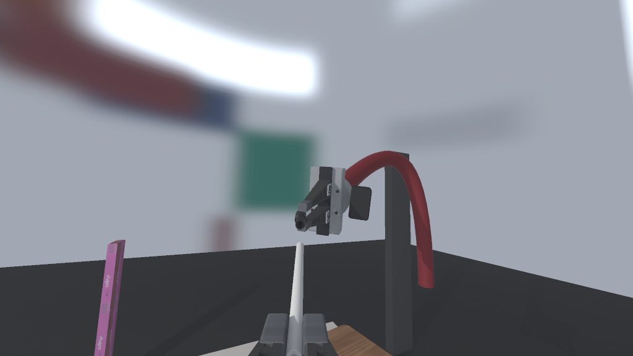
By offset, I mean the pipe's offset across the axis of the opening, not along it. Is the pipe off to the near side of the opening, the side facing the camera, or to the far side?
far
